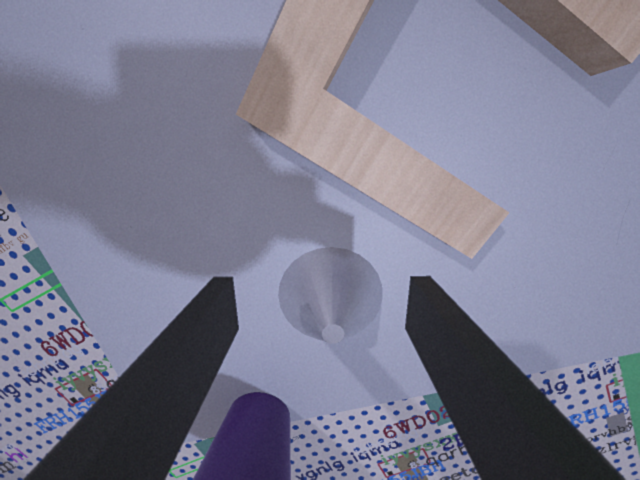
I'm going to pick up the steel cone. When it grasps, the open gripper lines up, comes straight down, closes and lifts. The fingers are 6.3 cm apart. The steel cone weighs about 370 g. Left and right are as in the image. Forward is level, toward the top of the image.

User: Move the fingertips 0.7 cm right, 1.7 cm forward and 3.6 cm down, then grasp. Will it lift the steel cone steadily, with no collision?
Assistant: No.
